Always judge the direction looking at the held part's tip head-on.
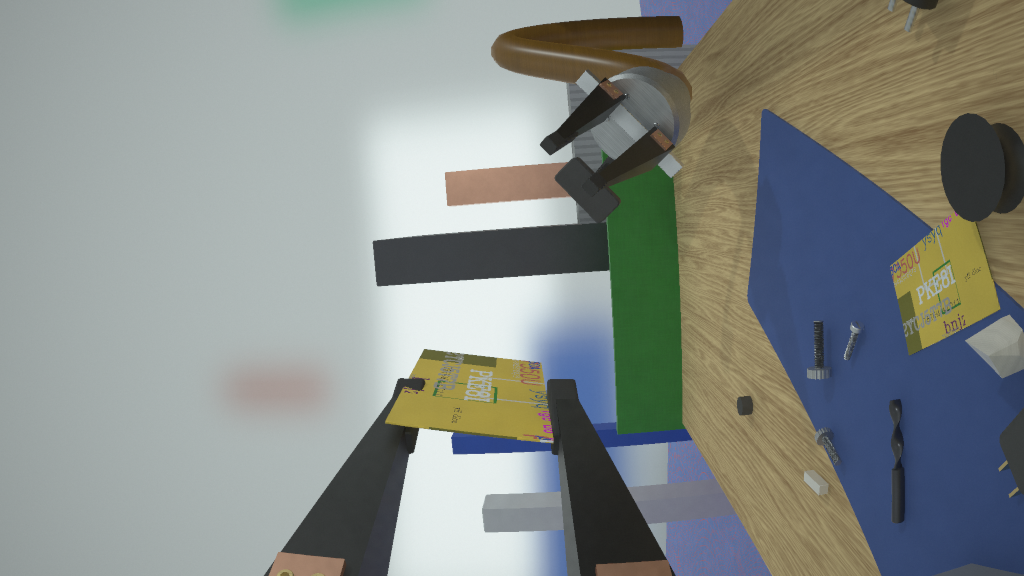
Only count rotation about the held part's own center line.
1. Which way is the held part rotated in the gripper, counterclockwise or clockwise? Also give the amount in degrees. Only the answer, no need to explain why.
7° counterclockwise
